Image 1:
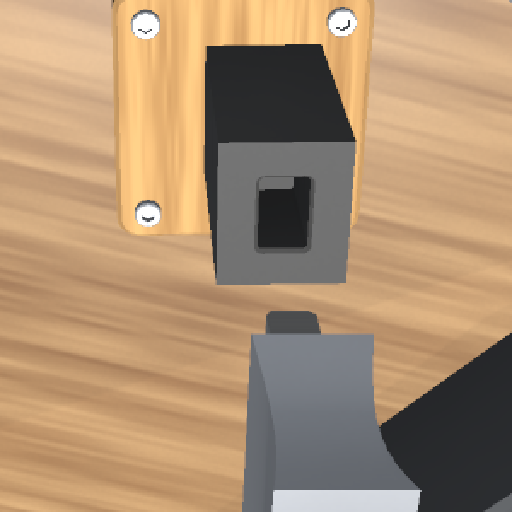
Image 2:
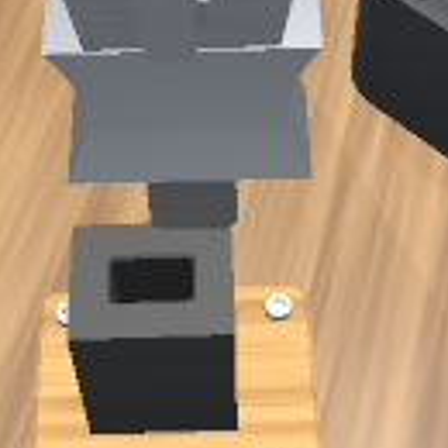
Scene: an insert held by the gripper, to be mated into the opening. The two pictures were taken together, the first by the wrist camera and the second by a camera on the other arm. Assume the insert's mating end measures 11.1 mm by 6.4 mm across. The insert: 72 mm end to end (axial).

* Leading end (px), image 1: [287, 339]
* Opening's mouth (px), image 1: [284, 215]
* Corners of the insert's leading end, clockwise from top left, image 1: [268, 310], [310, 310], [306, 368], [265, 368]
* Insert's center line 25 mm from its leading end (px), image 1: [315, 485]
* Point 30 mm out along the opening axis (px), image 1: [313, 352]
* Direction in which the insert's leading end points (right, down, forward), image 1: [0.00, -0.41, 0.91]
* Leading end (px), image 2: [194, 212]
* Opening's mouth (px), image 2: [151, 278]
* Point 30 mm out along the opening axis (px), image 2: [136, 155]
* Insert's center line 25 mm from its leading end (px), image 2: [187, 90]
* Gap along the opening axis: 19.1 mm
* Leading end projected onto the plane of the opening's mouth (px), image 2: [198, 285]
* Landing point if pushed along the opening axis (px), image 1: [271, 255]
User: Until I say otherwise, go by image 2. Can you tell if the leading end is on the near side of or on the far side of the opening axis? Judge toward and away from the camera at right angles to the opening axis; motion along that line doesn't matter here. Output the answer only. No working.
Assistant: Near side
